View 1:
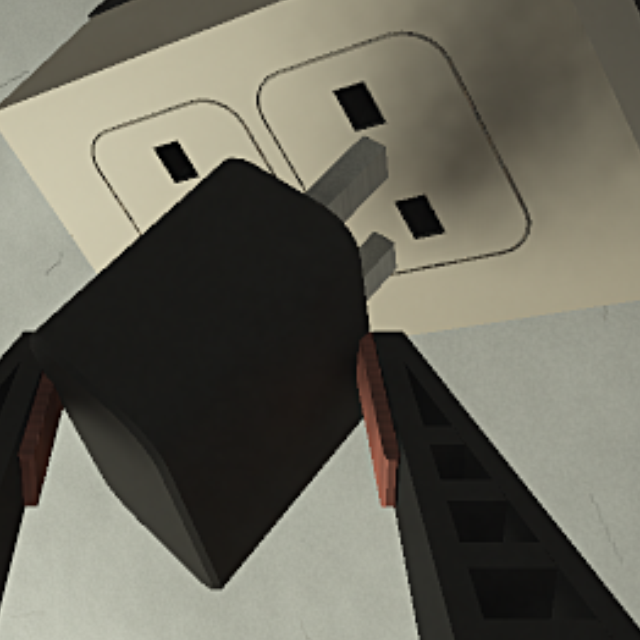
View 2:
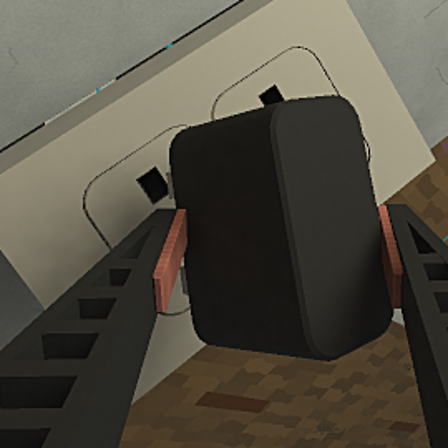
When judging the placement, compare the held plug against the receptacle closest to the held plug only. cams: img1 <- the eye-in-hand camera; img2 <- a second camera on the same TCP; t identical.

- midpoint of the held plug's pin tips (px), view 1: (382, 203)
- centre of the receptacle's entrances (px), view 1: (390, 163)
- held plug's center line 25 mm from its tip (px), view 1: (273, 318)
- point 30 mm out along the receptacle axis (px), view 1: (340, 289)
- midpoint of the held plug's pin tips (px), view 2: (180, 230)
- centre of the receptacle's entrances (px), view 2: (177, 220)
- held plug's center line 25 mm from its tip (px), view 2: (244, 225)
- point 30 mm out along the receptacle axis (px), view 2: (202, 258)
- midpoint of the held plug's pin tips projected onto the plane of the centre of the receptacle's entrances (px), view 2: (173, 219)
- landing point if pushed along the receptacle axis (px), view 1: (396, 166)

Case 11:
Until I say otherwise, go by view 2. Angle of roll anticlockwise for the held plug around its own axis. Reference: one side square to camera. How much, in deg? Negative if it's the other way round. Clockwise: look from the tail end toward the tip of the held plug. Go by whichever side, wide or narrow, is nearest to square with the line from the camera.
8.1

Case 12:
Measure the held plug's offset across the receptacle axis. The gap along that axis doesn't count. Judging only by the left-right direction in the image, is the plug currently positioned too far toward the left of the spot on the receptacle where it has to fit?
Yes

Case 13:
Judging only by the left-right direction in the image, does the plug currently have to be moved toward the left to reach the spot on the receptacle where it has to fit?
No

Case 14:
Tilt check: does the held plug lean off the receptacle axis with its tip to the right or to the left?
left

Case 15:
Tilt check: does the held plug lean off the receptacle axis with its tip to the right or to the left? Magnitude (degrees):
22.7° left

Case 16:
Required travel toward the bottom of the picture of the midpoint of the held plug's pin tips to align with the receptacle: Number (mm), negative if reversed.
0

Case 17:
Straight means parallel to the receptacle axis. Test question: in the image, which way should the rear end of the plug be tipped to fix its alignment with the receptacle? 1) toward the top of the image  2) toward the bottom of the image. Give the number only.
2

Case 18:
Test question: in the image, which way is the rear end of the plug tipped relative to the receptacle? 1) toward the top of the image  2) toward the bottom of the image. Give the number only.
1

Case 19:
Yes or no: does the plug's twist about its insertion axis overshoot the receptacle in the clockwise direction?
Yes

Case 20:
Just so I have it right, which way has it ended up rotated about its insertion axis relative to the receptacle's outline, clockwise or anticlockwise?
Clockwise
